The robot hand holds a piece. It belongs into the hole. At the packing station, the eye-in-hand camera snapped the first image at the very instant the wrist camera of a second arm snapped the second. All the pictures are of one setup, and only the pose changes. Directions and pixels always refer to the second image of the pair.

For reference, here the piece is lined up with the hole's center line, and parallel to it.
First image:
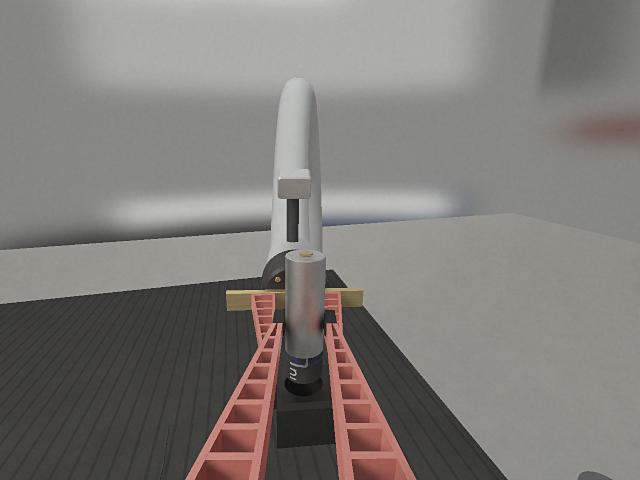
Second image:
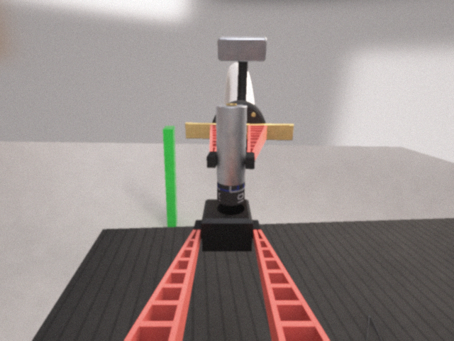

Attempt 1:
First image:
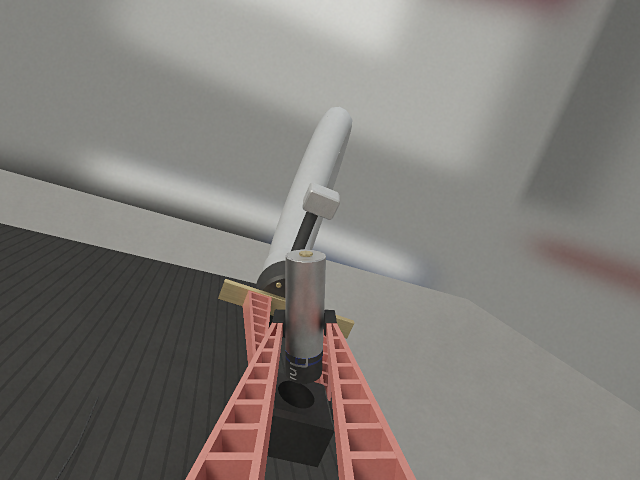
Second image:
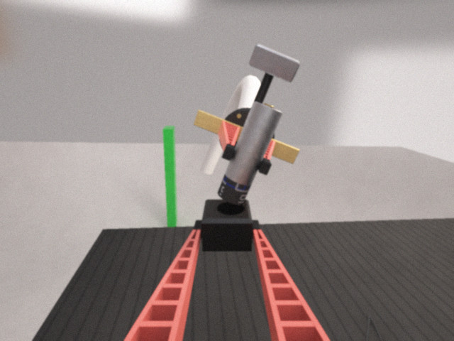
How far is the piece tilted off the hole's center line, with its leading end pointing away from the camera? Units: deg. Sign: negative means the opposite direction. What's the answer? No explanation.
-3
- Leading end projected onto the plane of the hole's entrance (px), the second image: (230, 210)
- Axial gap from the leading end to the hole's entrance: 11.3 mm

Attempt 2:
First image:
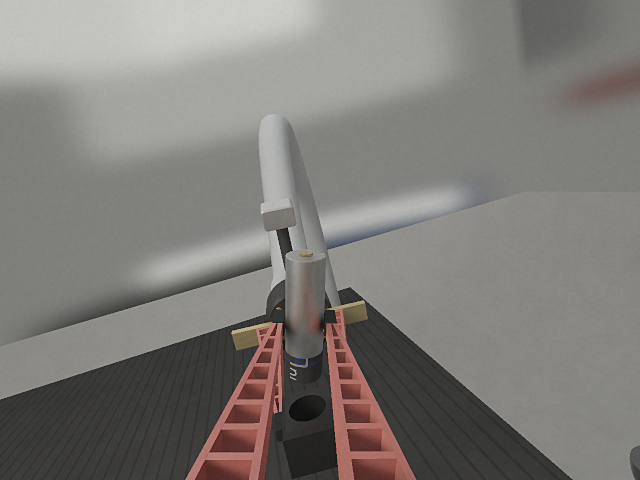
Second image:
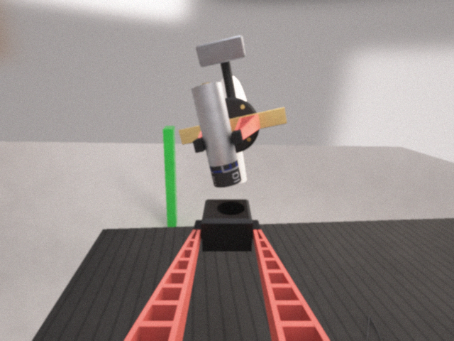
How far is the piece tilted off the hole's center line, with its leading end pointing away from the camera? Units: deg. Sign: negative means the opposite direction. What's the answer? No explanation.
-5
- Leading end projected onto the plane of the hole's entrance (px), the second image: (227, 208)
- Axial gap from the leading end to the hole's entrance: 21.7 mm

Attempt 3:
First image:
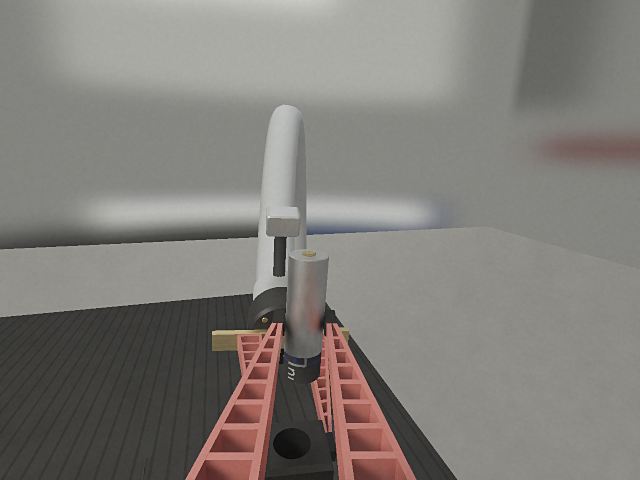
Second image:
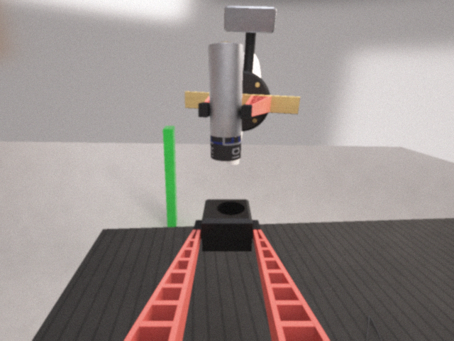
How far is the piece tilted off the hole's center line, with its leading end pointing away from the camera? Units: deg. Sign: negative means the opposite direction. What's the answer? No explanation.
0
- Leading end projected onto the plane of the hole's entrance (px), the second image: (225, 211)
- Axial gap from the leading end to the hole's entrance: 42.8 mm

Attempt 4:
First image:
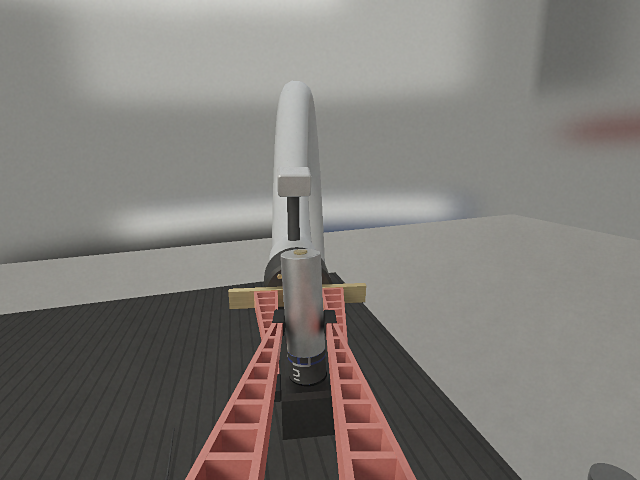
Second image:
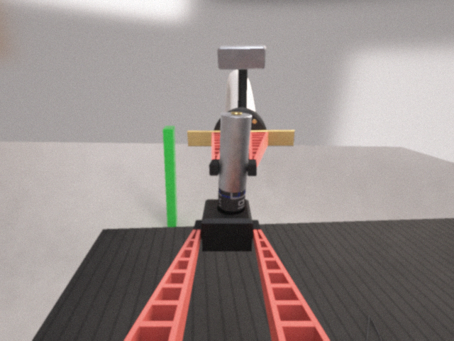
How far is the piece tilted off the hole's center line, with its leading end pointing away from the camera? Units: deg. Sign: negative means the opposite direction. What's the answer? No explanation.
2
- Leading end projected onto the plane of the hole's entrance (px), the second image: (231, 206)
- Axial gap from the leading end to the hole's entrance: 1.7 mm

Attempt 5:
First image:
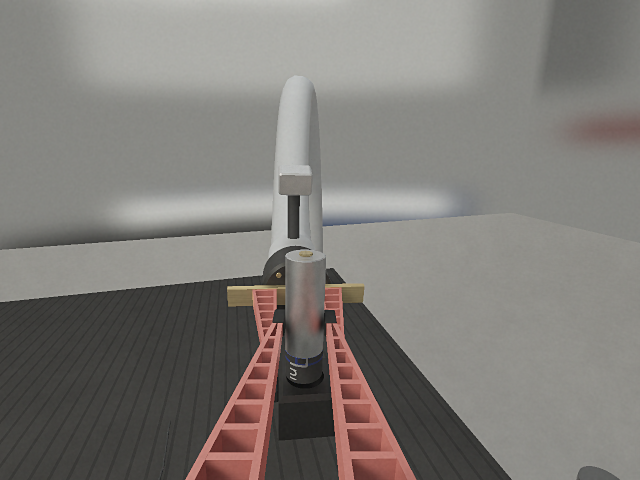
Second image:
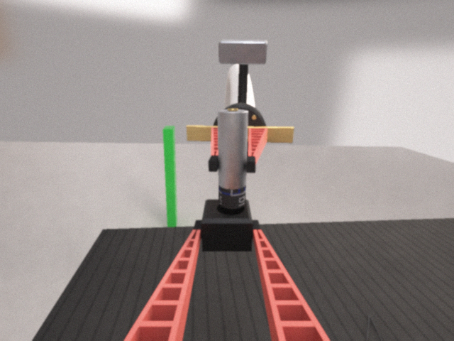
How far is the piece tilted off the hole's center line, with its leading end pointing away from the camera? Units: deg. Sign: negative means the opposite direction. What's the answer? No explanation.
0
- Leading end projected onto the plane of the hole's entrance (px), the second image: (232, 206)
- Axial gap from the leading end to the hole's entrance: 3.7 mm
